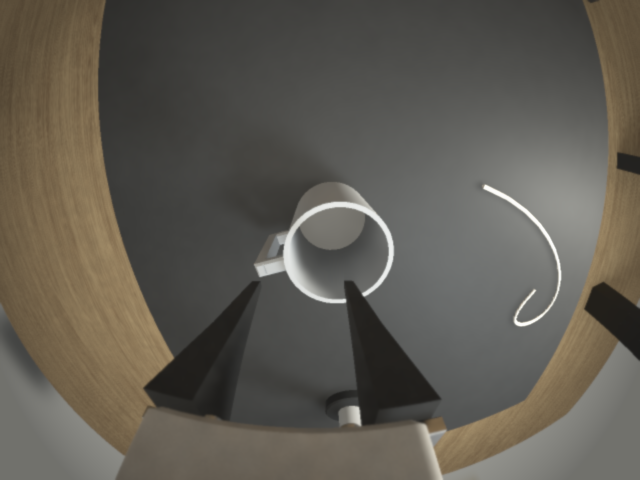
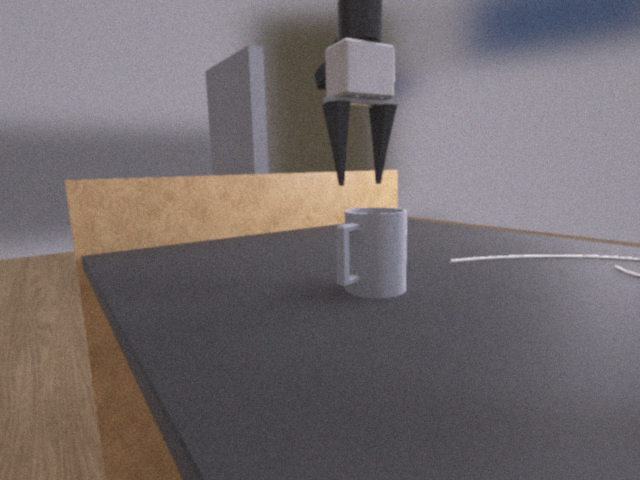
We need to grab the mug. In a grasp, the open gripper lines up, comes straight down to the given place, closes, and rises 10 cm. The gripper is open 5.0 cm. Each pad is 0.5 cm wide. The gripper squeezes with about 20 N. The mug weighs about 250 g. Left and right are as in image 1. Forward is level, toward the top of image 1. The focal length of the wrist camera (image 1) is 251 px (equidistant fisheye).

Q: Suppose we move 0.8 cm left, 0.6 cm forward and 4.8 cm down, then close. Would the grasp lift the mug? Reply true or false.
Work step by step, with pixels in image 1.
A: Open fingertips: (263, 245) and (328, 244)
Their height above the table: 9.0 cm
Way in: clear.
The fingers overlap it by 1.4 cm from their tips.
Width at the pads: 0.4 cm
Once gripped, the pads press on it head-on.
Weight: about 250 g
Center of mass: (327, 232), 3.2 cm horizontally from the middle of where it's gripped
The pads can hold that.
Answer: true
